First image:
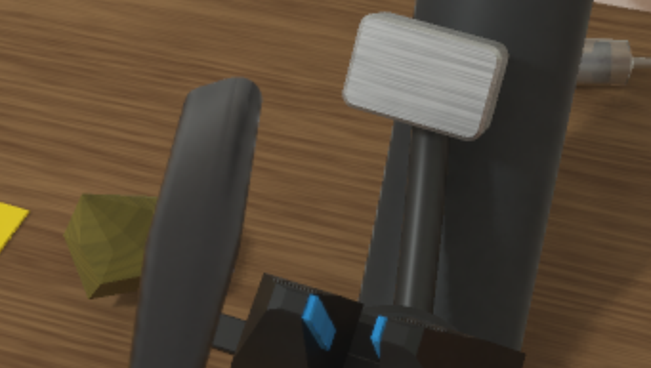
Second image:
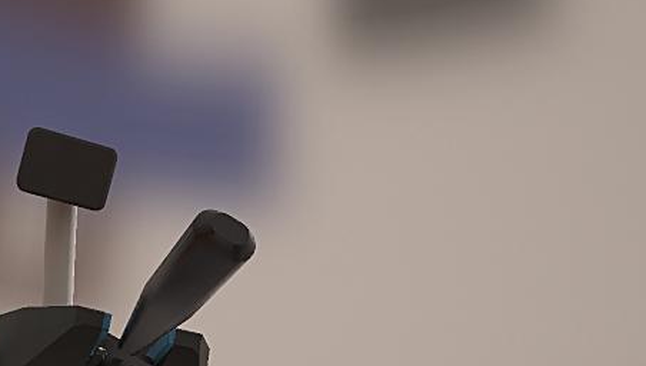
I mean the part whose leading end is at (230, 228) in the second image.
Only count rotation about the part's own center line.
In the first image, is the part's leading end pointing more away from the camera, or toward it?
Away
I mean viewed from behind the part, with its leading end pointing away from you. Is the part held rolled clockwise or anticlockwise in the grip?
Anticlockwise
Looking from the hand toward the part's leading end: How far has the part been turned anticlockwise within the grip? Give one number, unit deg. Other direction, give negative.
19
